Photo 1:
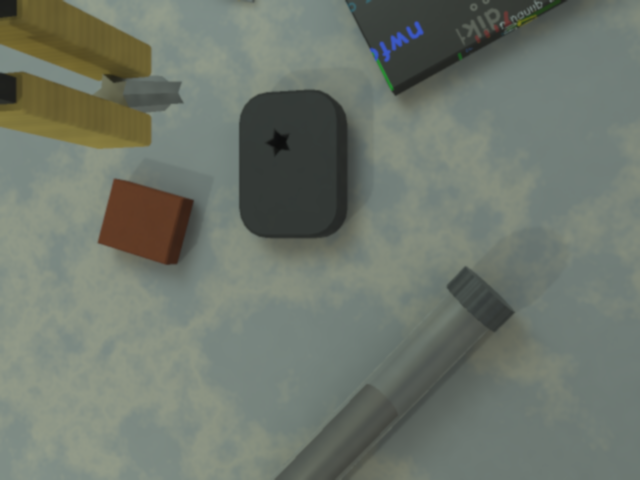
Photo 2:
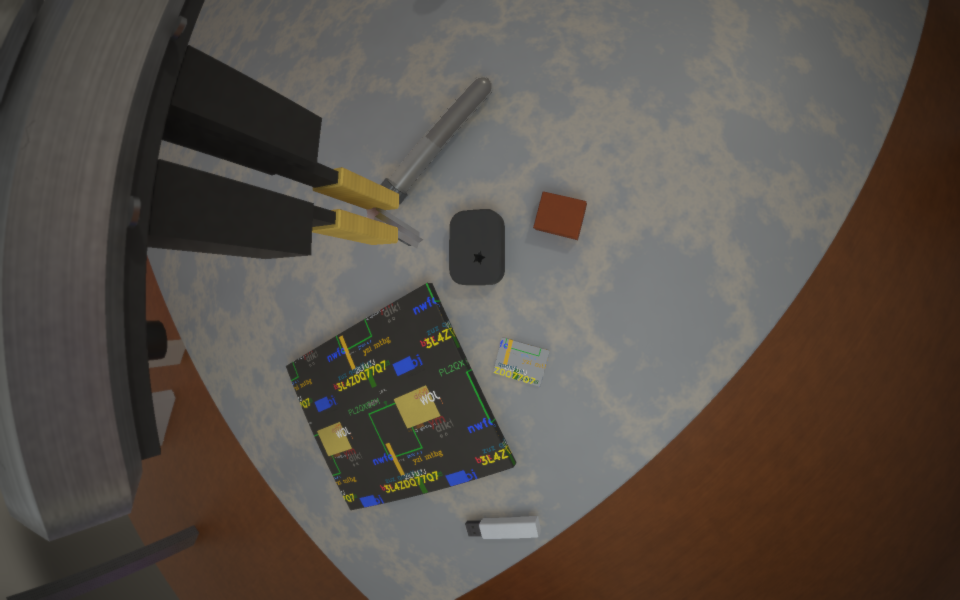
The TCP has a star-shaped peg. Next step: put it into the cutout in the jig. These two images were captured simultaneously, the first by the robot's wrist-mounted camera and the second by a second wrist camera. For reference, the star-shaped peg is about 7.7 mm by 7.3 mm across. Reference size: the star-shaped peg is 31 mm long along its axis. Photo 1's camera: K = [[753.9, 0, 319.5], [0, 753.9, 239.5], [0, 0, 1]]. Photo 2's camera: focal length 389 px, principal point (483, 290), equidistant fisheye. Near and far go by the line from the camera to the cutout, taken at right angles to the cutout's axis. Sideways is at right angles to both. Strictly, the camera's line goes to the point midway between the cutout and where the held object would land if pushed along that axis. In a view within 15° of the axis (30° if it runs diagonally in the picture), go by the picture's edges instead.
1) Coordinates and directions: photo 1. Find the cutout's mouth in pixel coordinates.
(278, 142)

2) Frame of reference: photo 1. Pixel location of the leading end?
(168, 93)

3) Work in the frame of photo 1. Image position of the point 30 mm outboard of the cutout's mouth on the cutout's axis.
(246, 128)

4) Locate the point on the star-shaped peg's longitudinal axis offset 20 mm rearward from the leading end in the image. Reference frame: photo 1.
(133, 94)

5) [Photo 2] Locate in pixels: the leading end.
(415, 240)

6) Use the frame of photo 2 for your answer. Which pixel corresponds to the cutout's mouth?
(478, 257)

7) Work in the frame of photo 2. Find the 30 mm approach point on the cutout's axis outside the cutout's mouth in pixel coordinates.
(460, 252)

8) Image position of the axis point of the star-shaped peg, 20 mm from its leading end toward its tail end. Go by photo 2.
(388, 223)

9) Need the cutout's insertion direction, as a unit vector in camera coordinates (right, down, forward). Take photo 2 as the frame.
[0.32, 0.01, 0.95]

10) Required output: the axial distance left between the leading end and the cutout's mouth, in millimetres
80.8

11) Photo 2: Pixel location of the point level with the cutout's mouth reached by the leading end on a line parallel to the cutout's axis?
(477, 257)

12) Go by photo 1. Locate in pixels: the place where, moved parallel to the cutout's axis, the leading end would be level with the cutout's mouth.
(281, 142)

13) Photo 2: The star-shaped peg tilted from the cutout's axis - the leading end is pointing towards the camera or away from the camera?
towards

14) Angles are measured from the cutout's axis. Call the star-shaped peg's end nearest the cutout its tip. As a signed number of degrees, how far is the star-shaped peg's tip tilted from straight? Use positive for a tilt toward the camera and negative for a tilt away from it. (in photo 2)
+9°

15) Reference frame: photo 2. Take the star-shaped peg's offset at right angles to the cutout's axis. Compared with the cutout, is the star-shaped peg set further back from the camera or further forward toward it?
Further back

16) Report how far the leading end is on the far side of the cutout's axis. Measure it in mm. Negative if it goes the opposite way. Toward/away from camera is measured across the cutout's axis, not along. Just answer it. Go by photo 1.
-0.8

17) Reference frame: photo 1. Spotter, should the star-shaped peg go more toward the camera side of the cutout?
No
